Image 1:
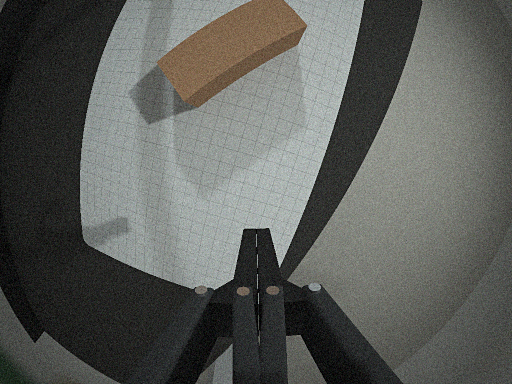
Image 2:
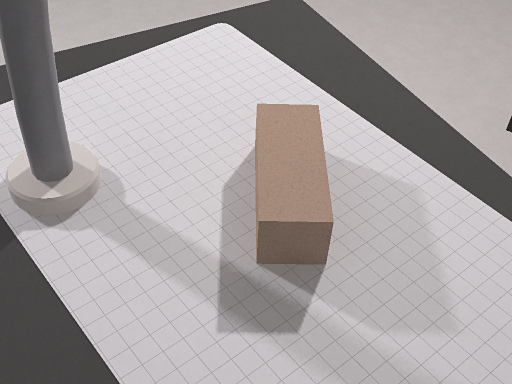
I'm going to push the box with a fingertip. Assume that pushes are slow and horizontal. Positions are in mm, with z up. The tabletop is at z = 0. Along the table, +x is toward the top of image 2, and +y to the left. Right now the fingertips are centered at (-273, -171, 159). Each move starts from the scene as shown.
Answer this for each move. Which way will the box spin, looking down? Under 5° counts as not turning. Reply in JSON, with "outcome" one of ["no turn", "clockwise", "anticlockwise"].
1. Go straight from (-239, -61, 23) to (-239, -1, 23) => {"outcome": "clockwise"}
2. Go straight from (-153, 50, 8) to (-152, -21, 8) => {"outcome": "clockwise"}
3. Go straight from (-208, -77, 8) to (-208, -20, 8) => {"outcome": "clockwise"}
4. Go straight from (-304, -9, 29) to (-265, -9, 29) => {"outcome": "no turn"}
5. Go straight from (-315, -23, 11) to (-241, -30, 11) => {"outcome": "anticlockwise"}
